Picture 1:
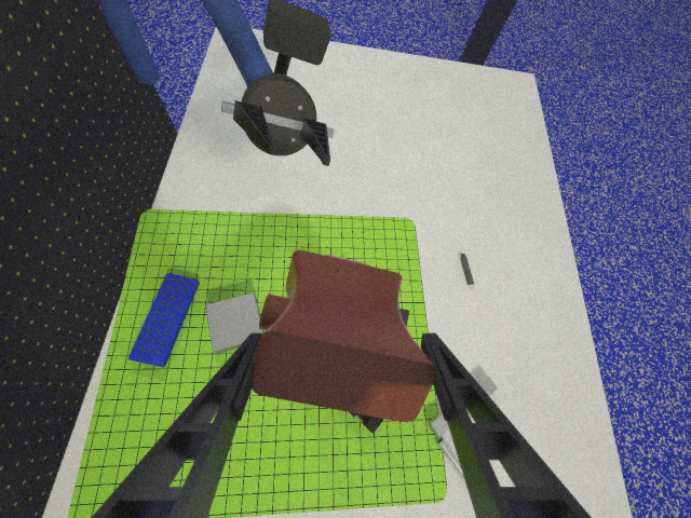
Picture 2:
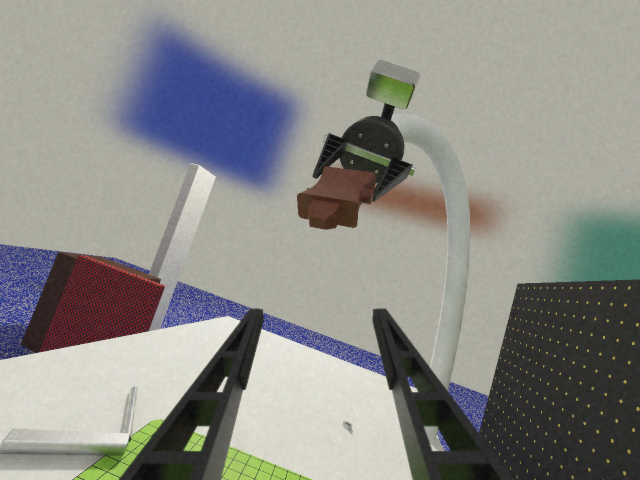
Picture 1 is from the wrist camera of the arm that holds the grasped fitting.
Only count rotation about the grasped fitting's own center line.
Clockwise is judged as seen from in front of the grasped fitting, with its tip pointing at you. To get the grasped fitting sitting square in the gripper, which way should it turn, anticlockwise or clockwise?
Clockwise

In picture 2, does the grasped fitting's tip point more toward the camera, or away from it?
Toward
